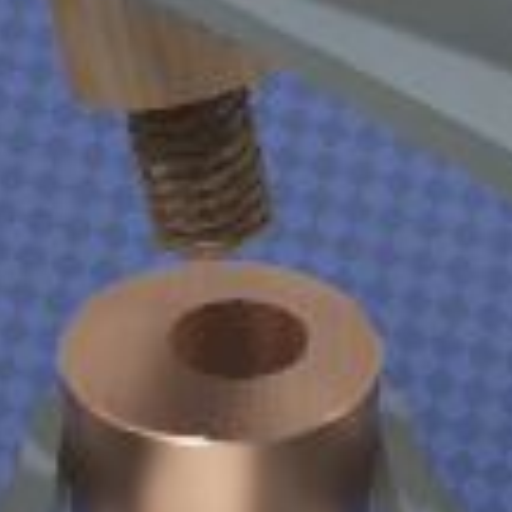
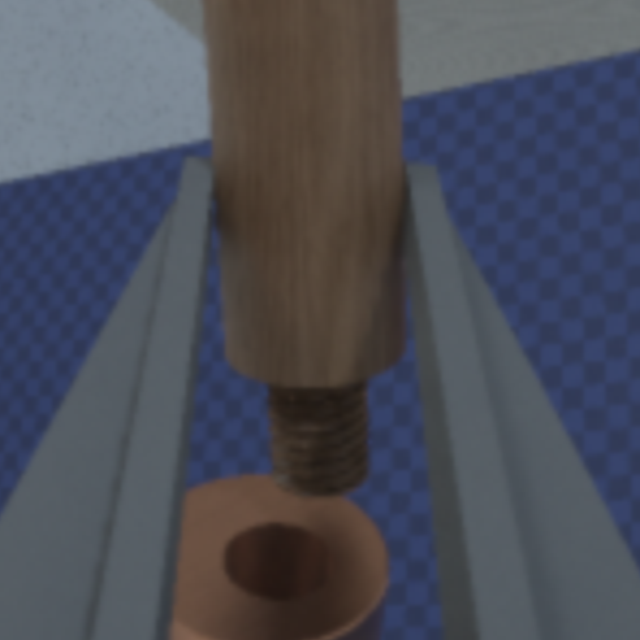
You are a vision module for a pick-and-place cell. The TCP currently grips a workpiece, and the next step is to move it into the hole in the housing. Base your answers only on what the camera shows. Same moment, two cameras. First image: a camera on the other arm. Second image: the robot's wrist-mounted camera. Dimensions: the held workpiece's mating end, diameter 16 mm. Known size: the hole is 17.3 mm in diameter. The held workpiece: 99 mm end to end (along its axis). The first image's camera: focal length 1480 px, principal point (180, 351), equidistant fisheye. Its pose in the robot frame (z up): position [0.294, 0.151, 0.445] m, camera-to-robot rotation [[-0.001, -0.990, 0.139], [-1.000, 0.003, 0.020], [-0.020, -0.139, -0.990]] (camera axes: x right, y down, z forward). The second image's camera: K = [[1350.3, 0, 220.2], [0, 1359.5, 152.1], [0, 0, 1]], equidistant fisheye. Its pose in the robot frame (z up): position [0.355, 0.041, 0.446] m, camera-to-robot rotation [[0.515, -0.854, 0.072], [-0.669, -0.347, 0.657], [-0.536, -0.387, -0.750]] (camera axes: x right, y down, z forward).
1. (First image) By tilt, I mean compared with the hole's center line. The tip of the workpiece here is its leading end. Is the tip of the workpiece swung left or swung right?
It's swung right.
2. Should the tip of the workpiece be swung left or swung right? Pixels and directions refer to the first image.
It should be swung left.
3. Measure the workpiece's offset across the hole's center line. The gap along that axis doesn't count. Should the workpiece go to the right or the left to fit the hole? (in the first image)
It should go to the right.
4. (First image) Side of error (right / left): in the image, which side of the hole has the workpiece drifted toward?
Left
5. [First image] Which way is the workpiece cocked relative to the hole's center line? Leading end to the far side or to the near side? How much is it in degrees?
4° to the near side
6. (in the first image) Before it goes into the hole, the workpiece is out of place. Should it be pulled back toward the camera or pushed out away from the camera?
Pulled back
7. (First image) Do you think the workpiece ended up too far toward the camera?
No
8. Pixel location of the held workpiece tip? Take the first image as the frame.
(213, 227)
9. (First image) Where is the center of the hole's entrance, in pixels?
(238, 337)
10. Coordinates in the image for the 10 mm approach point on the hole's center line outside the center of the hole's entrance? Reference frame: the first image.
(239, 268)
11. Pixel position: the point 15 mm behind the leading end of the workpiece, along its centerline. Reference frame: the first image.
(190, 119)
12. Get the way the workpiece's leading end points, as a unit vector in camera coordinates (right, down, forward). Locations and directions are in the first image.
[0.20, 0.84, 0.50]
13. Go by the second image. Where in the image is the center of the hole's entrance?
(277, 560)
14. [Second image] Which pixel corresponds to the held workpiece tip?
(320, 475)
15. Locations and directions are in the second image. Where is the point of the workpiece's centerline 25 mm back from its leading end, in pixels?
(315, 331)
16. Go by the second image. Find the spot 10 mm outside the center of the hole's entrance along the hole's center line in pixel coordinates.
(280, 513)
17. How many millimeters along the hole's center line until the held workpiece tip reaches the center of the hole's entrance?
8.8 mm
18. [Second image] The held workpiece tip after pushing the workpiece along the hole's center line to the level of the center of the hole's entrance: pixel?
(317, 516)
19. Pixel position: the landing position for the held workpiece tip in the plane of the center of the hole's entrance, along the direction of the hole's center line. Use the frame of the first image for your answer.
(213, 286)
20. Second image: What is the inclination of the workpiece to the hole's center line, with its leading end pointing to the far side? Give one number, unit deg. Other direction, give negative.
-10
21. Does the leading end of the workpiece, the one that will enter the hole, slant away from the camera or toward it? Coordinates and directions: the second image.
toward
